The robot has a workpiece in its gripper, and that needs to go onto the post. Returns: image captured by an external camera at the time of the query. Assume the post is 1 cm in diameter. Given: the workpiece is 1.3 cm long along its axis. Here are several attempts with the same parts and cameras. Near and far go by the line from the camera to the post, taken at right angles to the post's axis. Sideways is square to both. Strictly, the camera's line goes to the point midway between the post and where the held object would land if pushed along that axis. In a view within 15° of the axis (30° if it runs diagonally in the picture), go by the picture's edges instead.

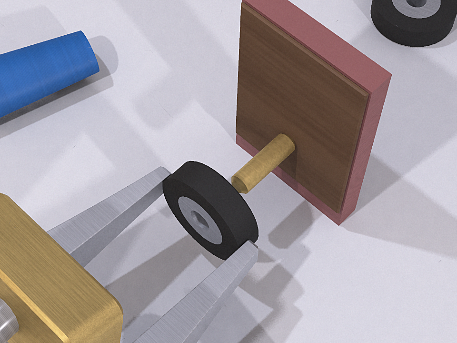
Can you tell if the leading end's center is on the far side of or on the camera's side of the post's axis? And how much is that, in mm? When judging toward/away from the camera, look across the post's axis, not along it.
0 mm
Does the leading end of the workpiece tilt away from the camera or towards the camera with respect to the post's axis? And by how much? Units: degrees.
0.0 degrees
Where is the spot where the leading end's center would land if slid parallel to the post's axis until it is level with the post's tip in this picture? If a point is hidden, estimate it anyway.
(236, 187)
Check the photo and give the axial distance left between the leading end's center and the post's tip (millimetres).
10 mm

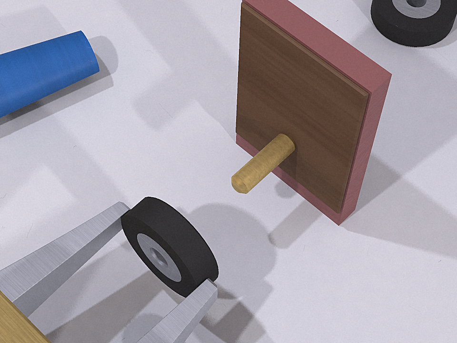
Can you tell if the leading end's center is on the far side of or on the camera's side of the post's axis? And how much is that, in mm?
0 mm
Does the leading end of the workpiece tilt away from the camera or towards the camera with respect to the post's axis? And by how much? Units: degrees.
0.0 degrees
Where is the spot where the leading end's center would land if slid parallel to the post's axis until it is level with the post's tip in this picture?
(236, 187)
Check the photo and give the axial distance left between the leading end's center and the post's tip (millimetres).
34 mm

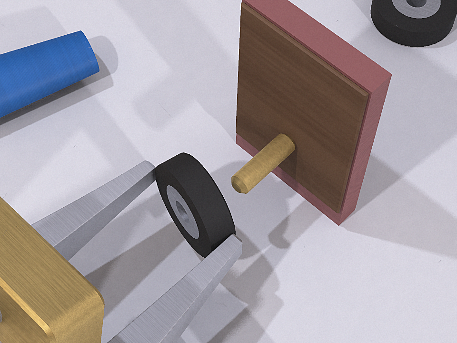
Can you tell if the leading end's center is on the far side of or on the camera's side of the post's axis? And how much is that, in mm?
far side, 6 mm
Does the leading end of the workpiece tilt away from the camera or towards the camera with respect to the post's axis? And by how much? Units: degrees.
towards, 4.4 degrees
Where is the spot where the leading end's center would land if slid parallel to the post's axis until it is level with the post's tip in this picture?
(225, 182)
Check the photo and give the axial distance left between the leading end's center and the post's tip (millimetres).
11 mm

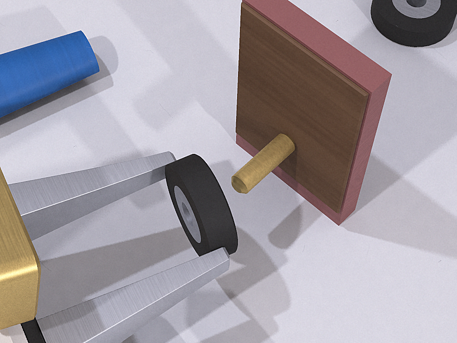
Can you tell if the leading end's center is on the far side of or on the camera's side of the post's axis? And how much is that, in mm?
camera's side, 3 mm
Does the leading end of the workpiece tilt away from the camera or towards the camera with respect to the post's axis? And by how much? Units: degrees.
towards, 7.4 degrees
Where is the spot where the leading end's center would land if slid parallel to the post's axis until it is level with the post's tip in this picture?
(236, 183)
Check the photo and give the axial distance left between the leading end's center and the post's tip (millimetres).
14 mm

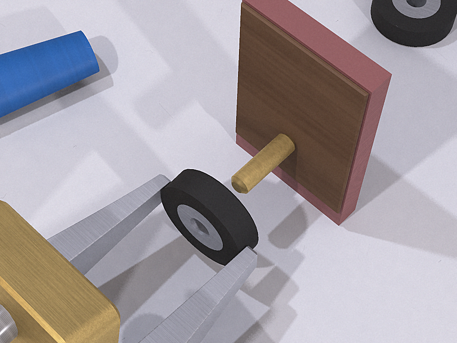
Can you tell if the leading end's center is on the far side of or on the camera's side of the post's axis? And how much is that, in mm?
far side, 5 mm
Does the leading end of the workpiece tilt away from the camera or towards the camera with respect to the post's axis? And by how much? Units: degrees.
away, 1.1 degrees
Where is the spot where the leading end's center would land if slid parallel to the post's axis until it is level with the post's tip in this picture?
(236, 193)
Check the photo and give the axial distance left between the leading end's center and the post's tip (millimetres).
11 mm

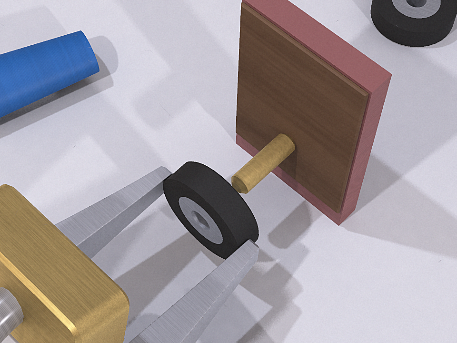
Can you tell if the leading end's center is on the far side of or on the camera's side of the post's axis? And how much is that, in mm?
far side, 1 mm
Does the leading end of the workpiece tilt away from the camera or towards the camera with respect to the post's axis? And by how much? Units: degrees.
towards, 1.1 degrees
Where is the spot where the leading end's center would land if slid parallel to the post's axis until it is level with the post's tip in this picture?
(235, 188)
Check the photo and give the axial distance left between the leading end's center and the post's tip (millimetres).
9 mm

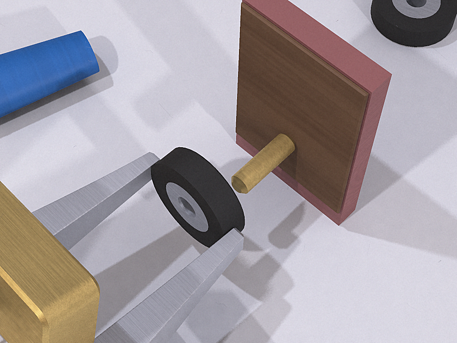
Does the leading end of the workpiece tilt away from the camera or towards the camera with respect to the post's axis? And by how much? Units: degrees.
towards, 0.2 degrees
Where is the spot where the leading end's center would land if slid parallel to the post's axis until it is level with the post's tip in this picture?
(225, 174)
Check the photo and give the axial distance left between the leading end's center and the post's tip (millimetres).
10 mm

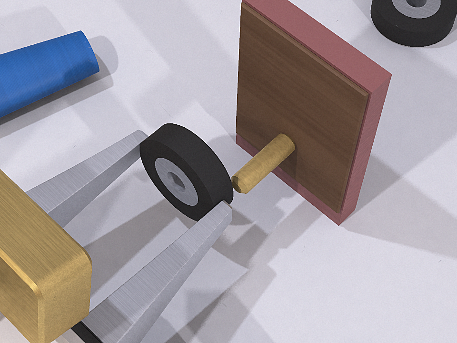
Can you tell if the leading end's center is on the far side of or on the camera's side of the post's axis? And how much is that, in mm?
far side, 8 mm
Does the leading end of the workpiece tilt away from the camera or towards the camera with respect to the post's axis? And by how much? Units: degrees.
away, 2.2 degrees
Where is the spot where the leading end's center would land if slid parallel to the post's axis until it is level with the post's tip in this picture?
(202, 159)
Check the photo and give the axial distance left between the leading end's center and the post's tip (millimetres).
3 mm
